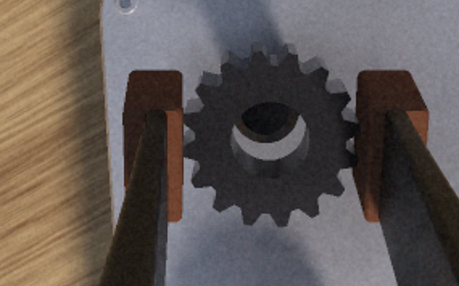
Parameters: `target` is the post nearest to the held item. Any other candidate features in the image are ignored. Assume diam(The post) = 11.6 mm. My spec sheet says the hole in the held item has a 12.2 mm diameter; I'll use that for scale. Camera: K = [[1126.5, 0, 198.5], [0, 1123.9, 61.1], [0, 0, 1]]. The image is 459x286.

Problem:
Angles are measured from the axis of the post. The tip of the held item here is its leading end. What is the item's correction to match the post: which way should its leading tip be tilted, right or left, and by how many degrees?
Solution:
Right, 5 degrees
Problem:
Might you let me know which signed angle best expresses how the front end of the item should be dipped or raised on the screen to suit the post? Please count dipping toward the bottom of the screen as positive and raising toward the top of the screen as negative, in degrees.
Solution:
+4°
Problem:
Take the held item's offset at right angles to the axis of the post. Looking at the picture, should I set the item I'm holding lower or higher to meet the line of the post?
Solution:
higher
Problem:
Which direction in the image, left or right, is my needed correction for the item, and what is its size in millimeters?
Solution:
Left, 0.9 mm
